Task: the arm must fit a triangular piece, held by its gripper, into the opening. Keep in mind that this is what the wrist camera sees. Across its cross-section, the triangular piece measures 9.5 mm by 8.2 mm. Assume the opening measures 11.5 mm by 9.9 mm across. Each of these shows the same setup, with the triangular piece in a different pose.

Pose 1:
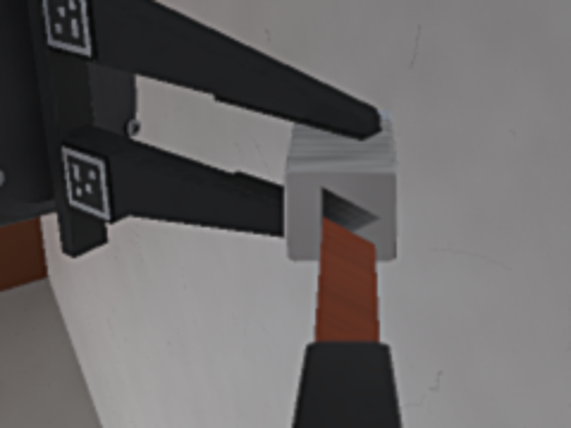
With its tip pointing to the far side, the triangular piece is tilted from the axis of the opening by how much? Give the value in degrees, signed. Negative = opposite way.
0
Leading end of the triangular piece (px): [340, 243]
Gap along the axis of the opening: 9.0 mm

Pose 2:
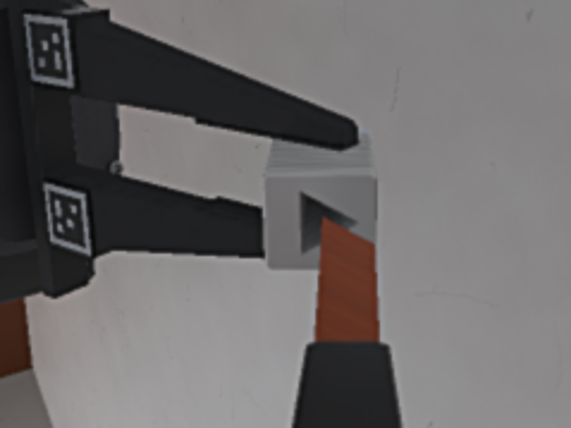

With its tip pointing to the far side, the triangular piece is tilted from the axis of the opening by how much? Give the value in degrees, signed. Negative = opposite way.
-6
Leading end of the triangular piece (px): [340, 243]
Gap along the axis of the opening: 8.8 mm

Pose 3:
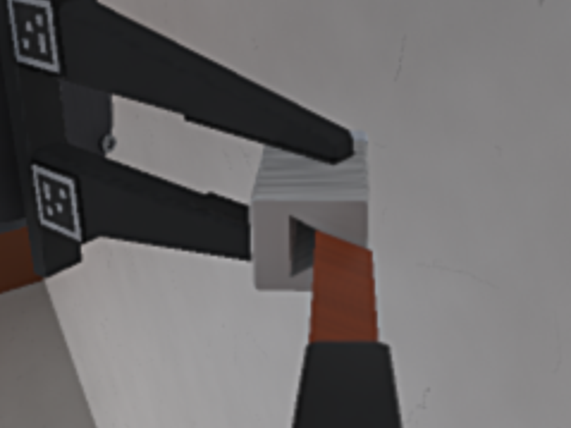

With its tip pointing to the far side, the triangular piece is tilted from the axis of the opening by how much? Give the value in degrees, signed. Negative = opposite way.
3
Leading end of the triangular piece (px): [337, 254]
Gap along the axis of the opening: 1.6 mm

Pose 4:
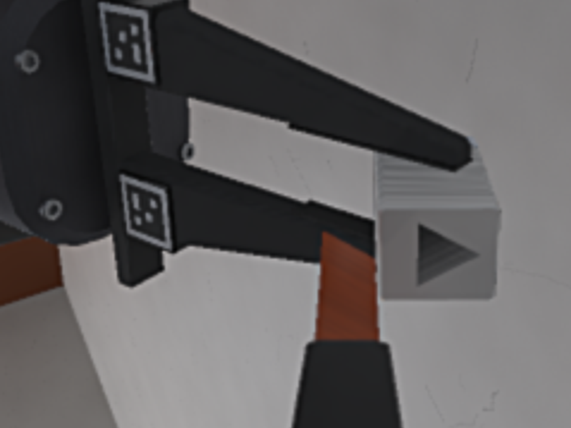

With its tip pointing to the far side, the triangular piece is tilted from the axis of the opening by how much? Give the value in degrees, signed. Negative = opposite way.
3
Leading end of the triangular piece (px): [340, 258]
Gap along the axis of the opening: 0.4 mm

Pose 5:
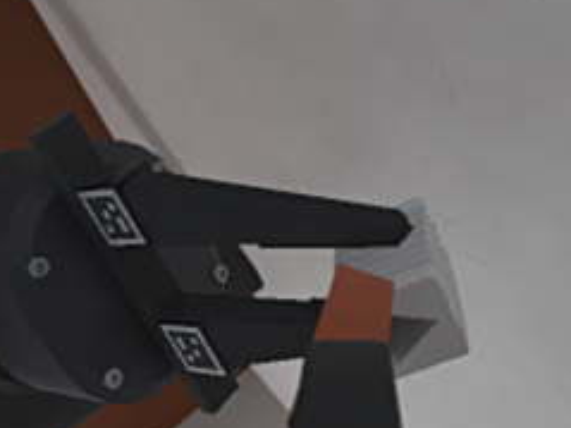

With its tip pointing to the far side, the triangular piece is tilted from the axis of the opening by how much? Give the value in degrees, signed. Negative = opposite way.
11
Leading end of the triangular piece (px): [361, 287]
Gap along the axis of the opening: 2.7 mm

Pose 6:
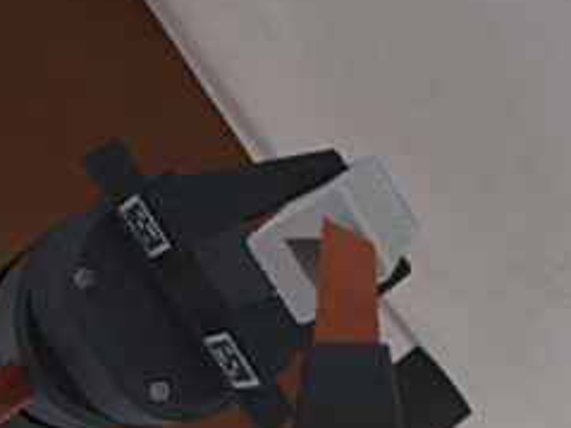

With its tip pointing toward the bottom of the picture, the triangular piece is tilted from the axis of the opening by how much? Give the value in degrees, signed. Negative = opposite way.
-10
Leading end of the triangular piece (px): [340, 243]
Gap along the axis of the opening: 2.9 mm

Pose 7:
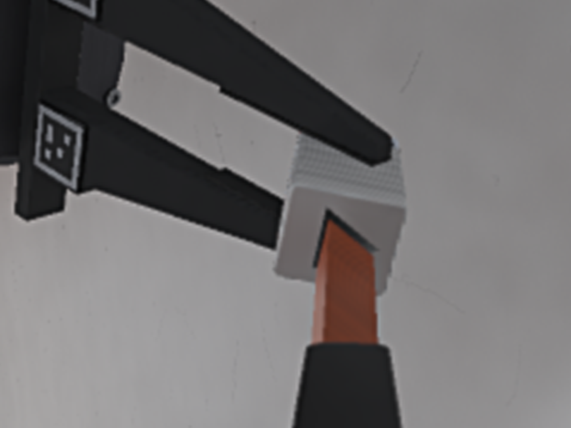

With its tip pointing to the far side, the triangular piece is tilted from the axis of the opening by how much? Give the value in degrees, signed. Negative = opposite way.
1
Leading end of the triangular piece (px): [339, 248]
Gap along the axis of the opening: 2.3 mm

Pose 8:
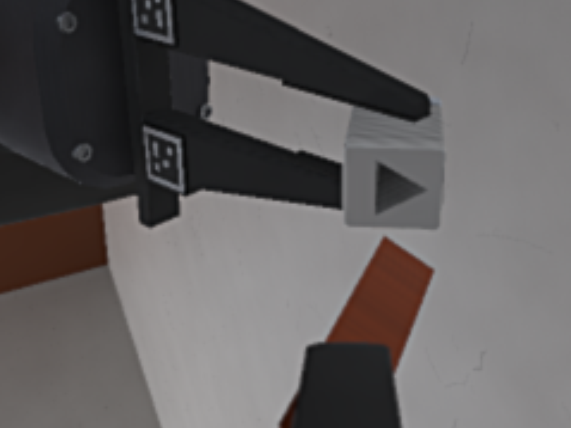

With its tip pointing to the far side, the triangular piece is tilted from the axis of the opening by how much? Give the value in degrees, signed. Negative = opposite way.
4
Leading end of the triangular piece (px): [400, 264]
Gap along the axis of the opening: 29.0 mm
